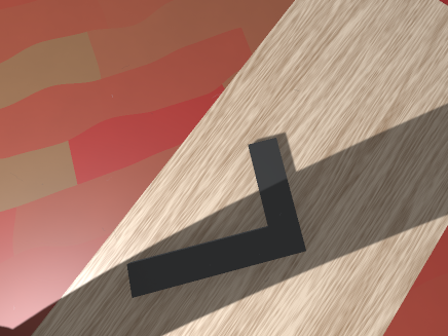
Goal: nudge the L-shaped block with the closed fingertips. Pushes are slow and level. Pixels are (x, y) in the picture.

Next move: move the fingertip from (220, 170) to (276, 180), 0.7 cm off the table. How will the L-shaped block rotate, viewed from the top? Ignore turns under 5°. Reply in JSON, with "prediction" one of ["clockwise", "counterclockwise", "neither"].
{"prediction": "clockwise"}
